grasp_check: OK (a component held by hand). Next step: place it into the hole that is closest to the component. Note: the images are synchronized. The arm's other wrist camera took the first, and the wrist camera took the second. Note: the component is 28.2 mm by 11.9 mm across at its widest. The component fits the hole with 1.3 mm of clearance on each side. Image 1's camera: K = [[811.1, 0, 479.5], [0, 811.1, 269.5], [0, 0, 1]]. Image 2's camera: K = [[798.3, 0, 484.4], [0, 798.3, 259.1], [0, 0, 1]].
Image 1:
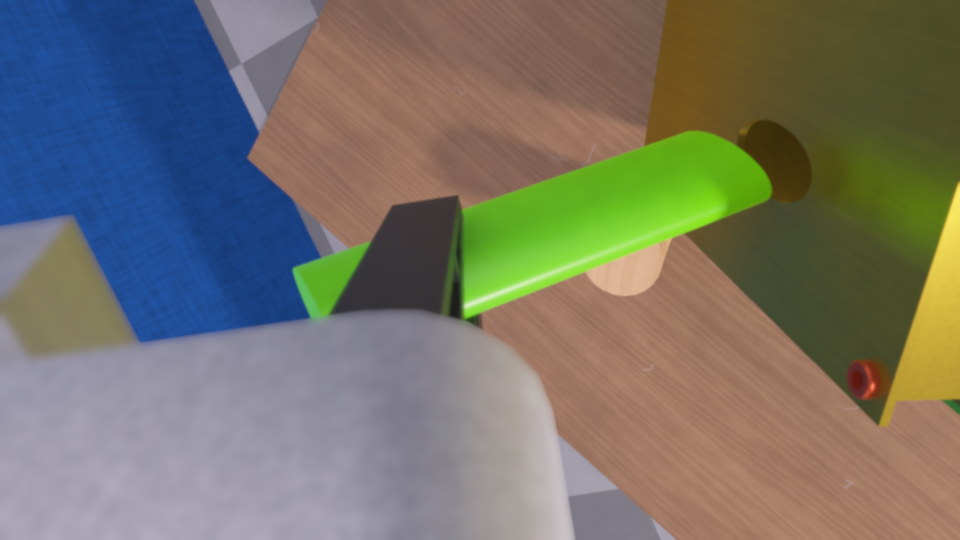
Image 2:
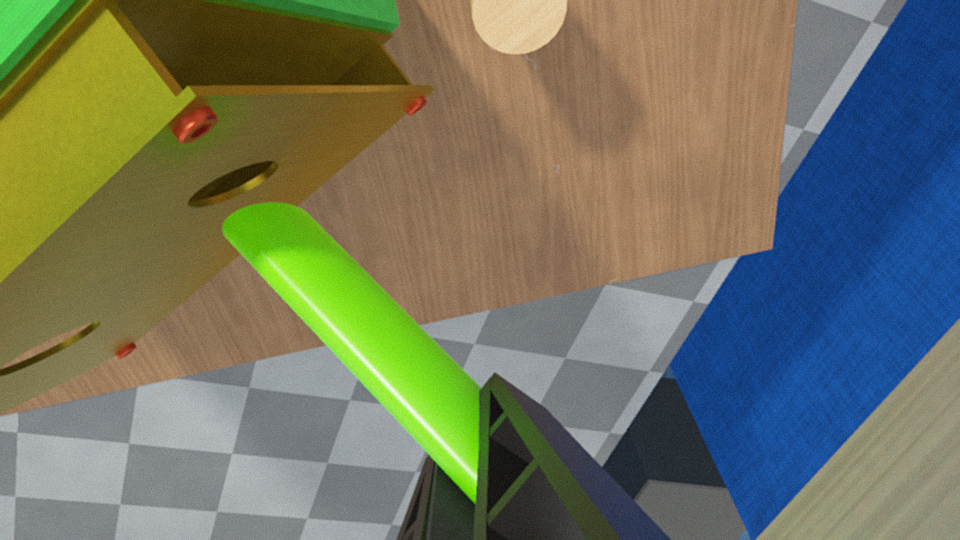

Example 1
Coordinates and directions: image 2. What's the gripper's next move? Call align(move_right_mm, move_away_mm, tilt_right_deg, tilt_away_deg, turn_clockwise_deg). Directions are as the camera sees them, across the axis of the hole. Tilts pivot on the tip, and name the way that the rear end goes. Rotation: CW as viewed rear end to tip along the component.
align(-0.1, 2.0, -5, 20, -4)
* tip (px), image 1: (721, 165)
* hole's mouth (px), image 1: (771, 159)
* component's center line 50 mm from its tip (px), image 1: (497, 247)
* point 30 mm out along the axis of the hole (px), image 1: (629, 156)
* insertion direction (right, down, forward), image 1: [0.99, 0.00, 0.17]
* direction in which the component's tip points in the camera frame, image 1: [0.90, -0.33, 0.29]
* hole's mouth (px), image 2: (236, 183)
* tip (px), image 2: (270, 226)
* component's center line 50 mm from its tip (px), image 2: (438, 400)
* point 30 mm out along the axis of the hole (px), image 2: (326, 300)
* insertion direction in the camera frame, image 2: [-0.61, -0.79, -0.04]
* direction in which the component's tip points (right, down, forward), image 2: [-0.70, -0.66, 0.28]
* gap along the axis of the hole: 11.3 mm
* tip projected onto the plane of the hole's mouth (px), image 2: (235, 181)
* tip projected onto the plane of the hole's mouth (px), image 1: (774, 167)
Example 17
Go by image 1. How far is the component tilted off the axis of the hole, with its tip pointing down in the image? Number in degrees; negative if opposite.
-18
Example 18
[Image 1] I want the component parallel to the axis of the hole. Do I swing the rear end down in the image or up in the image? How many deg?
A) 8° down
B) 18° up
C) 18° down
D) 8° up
B
